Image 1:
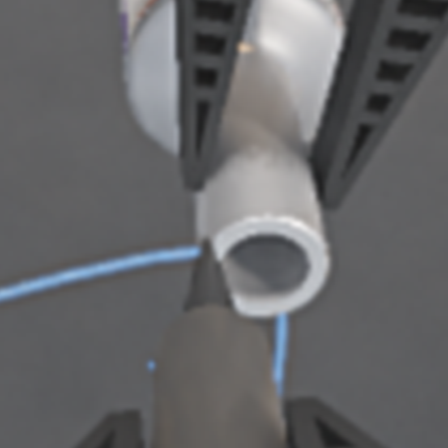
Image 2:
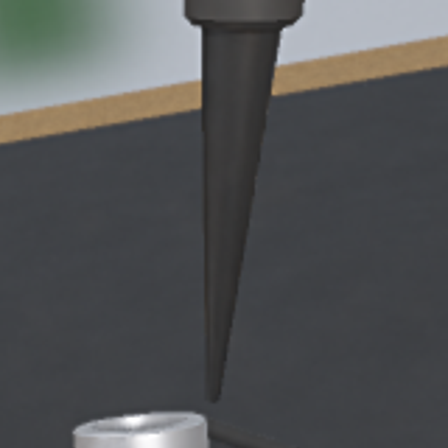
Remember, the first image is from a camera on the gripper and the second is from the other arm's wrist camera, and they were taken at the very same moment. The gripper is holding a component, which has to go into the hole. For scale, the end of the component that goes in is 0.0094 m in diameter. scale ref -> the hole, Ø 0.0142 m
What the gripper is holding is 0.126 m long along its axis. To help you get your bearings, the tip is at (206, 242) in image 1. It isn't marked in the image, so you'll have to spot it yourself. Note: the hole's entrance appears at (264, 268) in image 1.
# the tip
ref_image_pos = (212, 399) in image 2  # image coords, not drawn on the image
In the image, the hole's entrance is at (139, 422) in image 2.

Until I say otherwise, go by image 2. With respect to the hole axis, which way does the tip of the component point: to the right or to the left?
left
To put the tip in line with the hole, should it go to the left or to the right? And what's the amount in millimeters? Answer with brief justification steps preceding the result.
Tip at (212, 399), hole at (139, 422)
Gap along the axis ≈ 3.1 mm
Pushed straight in, it lands at (214, 421)
Its miss has a component of 75.4 px to the right
Scale that way ≈ 6.97 px/mm
Offset = 75.4 / 6.97 = 10.8 mm
So: 10.8 mm left
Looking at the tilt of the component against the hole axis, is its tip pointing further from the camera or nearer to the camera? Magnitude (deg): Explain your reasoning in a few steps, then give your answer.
If it were straight, the component would be seen about 83° from end-on
It's seen about 63° from end-on
Its rear end leans 83 - 63 = 20° nearer to the camera, so its tip points further from the camera
So: 20 deg further
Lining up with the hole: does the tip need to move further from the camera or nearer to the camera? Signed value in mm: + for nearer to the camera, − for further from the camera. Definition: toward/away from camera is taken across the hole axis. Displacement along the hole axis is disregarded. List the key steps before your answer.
Image 2: tip at (212, 399), hole at (139, 422)
Image 1: tip at (206, 242), hole at (264, 268)
Let g be the gap along the axis, d the offset away from image 2's camera, and s the offset to the right in image 2
s ≈ 10.8 mm
In image 2 it looks 2.2 mm out along the axis: 0.99 g + 0.14 d - 0.01 s = 2.2
In image 1 it looks -5.1 mm out along the axis: 0.63 g + 0.72 d - 0.29 s = -5.1
Solving: g = 3.1 mm, d = -5.4 mm
So: -5.4
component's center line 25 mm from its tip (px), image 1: (209, 294)
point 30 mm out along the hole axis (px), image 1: (284, 404)
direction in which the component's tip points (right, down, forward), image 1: [0.08, -0.25, 0.96]
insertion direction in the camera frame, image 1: [0.02, -0.59, 0.81]
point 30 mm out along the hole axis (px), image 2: (118, 217)
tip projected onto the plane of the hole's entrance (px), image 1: (205, 230)
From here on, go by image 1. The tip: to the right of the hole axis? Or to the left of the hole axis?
left
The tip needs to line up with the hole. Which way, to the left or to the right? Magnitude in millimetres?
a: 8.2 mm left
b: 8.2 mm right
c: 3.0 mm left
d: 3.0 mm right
b
